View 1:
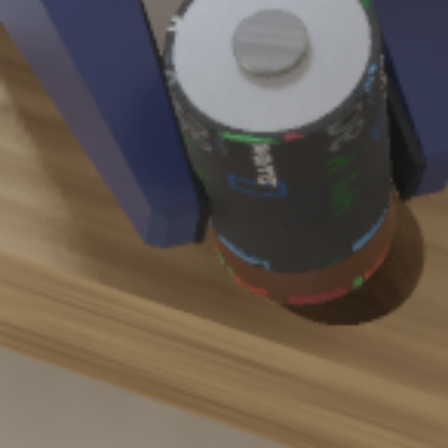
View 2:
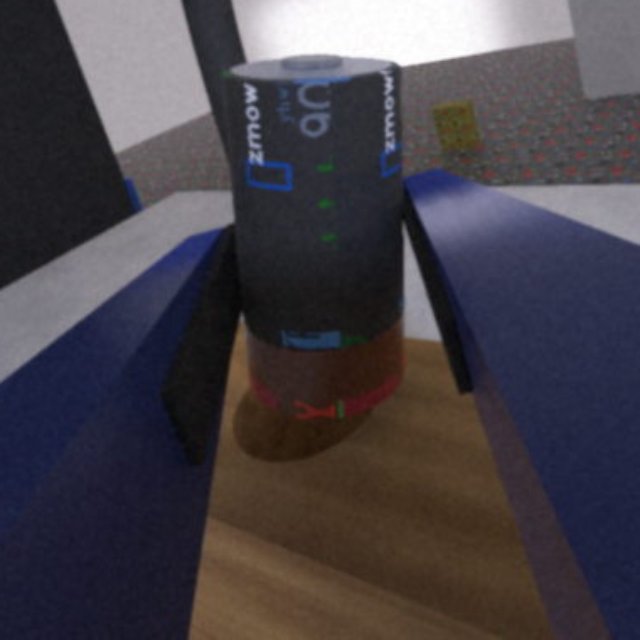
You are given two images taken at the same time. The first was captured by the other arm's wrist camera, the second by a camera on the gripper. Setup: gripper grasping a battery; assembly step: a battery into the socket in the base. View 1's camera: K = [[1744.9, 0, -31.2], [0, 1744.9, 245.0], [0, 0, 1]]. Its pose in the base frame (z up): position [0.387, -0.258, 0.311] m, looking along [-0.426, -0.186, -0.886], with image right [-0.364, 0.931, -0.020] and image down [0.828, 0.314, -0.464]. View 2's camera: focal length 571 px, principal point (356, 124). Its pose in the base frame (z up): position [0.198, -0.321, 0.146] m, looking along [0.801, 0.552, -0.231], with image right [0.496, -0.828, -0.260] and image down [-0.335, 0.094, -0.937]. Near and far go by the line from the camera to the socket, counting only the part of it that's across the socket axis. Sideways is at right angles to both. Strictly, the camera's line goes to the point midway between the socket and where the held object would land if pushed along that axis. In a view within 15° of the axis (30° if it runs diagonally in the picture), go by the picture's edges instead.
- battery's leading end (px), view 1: (302, 222)
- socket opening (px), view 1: (334, 244)
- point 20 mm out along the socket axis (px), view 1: (358, 177)
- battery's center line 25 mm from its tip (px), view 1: (288, 142)
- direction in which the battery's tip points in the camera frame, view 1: [0.24, 0.41, 0.88]
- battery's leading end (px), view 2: (327, 364)
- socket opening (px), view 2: (307, 397)
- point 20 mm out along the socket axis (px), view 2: (272, 296)
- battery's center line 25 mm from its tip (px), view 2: (320, 224)
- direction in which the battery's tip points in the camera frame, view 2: [0.03, 0.97, 0.24]
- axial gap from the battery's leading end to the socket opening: 6 mm
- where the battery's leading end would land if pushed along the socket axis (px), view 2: (337, 395)
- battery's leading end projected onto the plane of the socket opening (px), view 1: (296, 243)
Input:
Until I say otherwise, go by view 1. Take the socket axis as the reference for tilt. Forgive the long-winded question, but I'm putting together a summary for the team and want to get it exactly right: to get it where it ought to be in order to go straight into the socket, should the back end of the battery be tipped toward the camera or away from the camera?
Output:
Away
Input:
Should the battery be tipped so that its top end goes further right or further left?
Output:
right
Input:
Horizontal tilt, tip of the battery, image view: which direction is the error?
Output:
Right
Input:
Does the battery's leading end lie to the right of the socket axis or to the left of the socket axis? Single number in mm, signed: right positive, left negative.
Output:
-5
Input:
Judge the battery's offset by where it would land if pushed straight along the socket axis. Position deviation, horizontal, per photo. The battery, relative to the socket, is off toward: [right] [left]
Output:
Left
